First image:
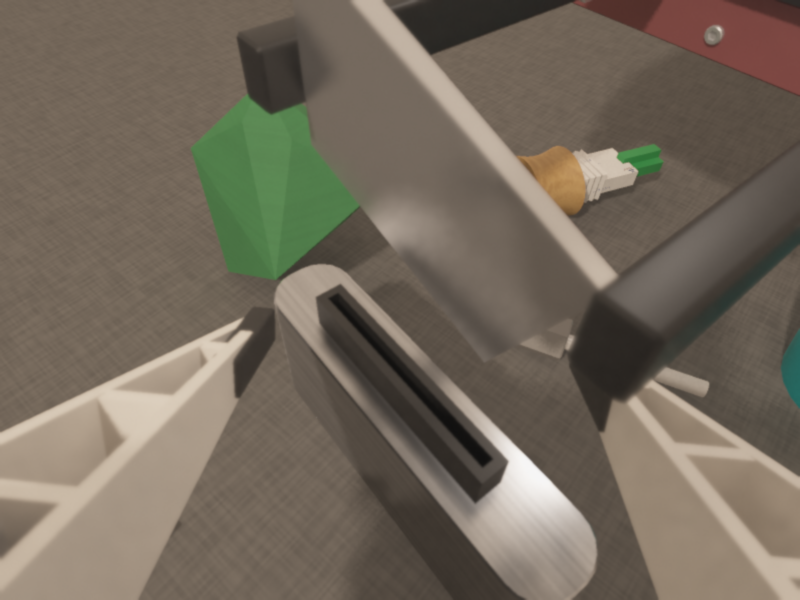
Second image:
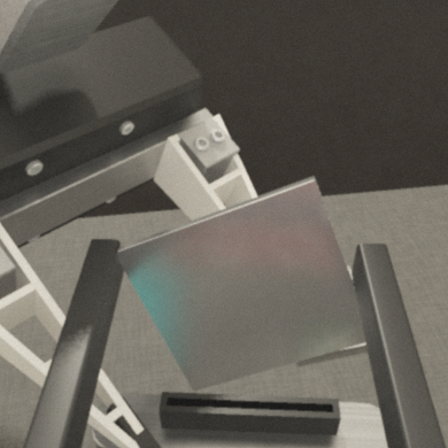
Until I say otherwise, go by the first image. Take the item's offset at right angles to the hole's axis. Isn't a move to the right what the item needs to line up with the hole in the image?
Yes
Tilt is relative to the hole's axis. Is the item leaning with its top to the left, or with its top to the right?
Top to the right
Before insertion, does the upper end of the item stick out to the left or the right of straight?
right
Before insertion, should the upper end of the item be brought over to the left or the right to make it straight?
left
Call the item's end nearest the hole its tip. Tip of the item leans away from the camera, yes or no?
Yes
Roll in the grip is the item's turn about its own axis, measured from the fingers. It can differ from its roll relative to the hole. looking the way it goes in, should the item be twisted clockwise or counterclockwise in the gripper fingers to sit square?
counterclockwise
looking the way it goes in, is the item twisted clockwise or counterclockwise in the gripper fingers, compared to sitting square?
clockwise
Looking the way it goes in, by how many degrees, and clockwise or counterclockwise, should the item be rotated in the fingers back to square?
It should be rotated 3° counterclockwise back to square.
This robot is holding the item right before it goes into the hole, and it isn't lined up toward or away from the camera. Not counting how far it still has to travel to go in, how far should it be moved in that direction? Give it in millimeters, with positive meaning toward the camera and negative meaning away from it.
+9.6 mm
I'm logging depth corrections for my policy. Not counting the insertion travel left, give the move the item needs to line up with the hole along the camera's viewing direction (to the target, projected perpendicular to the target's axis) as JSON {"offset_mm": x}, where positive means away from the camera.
{"offset_mm": -9.6}
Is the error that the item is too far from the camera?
Yes
